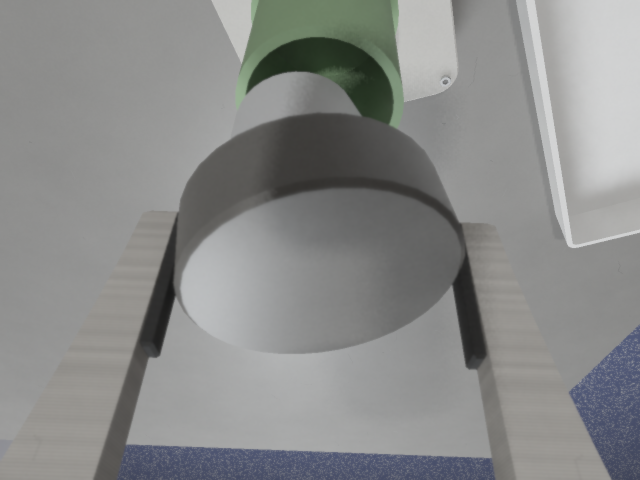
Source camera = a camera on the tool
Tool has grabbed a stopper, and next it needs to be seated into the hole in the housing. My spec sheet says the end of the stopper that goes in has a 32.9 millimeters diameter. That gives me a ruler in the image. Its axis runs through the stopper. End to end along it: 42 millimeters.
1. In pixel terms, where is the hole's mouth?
(319, 108)
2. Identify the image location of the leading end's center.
(295, 126)
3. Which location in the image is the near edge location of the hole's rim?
(326, 37)
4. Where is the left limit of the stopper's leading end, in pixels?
(234, 127)
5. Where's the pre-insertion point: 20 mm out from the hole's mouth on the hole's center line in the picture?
(316, 167)
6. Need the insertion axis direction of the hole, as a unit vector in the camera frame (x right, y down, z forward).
[0.03, -0.76, 0.65]
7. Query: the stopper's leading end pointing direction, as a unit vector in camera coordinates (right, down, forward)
[-0.15, -0.76, 0.64]
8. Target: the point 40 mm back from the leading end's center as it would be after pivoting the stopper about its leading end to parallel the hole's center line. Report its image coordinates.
(279, 277)
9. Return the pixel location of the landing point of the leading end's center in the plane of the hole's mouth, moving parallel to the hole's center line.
(298, 106)
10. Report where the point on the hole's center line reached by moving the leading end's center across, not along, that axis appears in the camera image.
(318, 128)
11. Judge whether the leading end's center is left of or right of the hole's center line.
left
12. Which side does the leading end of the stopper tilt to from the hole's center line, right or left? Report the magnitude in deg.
left, 10°
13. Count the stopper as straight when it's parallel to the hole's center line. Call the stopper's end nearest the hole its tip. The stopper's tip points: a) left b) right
a
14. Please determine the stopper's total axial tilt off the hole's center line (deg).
10°
